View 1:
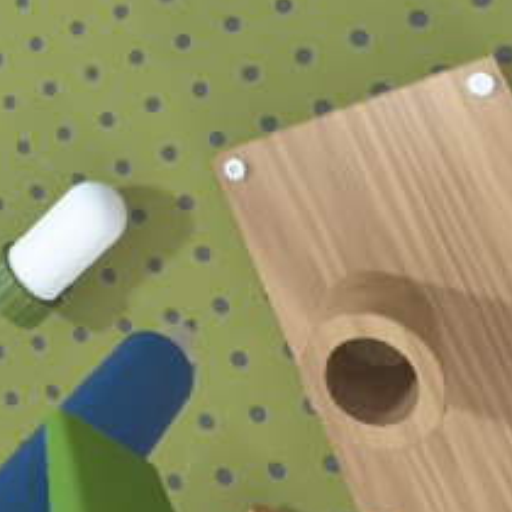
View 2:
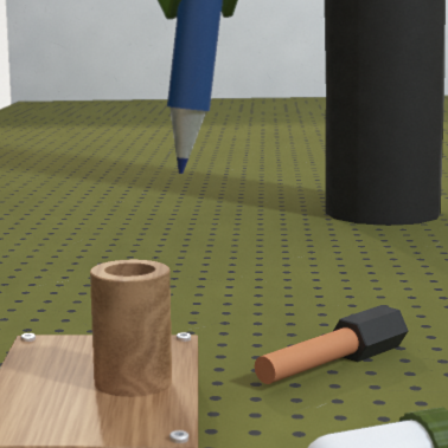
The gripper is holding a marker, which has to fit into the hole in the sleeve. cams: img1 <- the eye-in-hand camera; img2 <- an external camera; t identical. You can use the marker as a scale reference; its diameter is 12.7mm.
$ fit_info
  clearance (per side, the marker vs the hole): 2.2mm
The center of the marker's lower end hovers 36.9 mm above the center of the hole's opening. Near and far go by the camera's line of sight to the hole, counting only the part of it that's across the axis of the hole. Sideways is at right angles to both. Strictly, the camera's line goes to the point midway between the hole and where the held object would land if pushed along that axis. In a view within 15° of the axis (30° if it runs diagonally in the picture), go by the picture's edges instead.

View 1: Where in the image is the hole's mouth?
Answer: (371, 381)
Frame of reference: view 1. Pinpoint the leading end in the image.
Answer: (192, 323)
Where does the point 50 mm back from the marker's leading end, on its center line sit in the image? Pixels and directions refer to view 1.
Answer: (67, 474)
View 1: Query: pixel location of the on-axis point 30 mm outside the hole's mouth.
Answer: (363, 441)
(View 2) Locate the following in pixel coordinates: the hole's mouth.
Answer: (129, 269)
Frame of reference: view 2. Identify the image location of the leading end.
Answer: (180, 173)
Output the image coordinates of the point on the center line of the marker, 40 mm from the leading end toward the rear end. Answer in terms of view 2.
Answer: (196, 39)
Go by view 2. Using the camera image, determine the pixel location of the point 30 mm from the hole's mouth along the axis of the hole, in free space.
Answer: (127, 181)
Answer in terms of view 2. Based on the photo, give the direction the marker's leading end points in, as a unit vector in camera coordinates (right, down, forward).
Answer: [-0.10, 0.98, 0.14]
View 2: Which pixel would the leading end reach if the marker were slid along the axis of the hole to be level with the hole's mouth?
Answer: (182, 291)
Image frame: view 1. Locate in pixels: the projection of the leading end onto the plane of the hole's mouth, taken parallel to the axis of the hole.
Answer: (232, 276)
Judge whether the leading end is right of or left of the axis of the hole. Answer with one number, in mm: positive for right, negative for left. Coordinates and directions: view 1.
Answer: -31.4
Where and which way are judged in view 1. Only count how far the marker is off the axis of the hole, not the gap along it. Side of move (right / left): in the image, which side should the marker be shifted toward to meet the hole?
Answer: Right
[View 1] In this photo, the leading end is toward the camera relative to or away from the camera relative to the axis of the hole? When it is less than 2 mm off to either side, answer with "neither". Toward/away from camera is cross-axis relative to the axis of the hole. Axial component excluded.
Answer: toward
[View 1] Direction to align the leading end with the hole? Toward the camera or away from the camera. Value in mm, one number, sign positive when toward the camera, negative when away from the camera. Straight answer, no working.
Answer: -6.4
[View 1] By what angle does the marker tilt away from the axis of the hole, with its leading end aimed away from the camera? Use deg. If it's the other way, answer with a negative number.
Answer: -8.4
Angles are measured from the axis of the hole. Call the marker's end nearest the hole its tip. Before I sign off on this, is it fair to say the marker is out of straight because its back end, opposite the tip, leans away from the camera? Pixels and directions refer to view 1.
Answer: Yes
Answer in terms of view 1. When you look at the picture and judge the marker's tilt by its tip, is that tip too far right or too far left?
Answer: The tip is too far right.
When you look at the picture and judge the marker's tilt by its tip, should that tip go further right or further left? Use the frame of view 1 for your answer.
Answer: The tip should go further left.
